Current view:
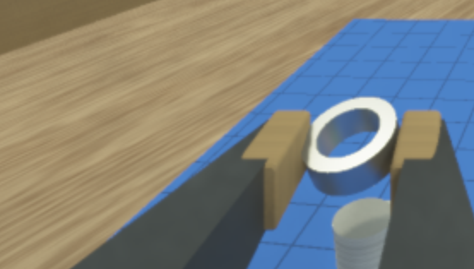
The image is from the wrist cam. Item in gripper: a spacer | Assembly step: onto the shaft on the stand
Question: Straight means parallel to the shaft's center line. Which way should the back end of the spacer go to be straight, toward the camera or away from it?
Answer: Away from the camera, by 11°.

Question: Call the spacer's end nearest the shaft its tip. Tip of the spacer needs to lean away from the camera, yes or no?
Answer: No

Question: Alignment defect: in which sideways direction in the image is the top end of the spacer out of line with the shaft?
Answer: Left

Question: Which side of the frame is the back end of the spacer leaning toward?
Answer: Left

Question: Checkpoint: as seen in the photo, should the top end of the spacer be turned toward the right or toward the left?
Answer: right
